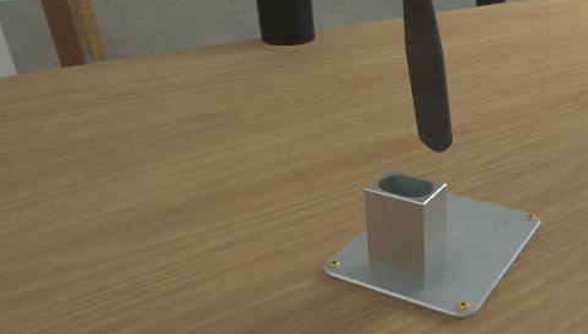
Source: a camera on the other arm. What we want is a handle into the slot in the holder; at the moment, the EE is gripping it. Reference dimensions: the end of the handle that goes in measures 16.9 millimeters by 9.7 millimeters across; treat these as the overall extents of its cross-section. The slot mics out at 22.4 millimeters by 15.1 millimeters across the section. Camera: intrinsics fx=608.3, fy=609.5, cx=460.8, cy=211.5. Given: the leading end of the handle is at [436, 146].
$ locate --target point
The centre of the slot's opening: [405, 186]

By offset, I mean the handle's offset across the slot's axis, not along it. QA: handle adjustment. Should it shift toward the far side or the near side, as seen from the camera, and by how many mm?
Near side, 31 mm
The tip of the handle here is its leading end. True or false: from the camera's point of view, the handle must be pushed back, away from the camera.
False
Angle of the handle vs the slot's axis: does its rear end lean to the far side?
No
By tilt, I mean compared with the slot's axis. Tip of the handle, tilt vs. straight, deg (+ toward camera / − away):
-11°
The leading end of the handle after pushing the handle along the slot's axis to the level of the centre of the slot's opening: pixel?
[436, 152]
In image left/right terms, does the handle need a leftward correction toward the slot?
Yes
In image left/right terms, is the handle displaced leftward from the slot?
No
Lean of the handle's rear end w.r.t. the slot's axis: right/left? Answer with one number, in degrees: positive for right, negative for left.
-7
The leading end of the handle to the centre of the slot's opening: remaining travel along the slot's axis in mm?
3 mm
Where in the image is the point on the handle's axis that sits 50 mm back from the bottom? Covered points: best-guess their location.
[422, 36]
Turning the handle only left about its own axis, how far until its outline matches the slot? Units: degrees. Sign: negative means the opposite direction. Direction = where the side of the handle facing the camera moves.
-21
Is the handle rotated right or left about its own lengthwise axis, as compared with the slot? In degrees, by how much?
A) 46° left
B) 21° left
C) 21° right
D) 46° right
B
